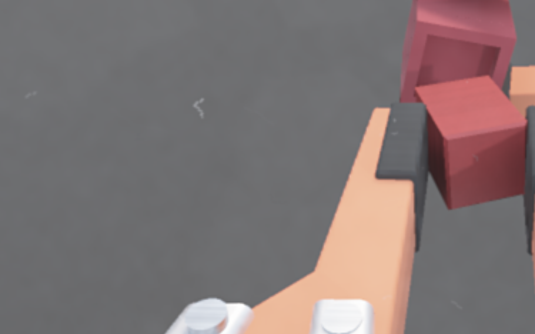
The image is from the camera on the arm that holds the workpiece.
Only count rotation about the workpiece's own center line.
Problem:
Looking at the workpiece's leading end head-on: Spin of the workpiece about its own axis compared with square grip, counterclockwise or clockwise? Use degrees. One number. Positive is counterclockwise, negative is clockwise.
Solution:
-3
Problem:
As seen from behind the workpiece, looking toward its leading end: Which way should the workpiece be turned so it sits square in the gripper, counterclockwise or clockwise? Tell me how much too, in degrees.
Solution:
clockwise, 3°
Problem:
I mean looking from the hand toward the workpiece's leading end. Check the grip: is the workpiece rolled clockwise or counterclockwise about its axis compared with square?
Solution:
counterclockwise
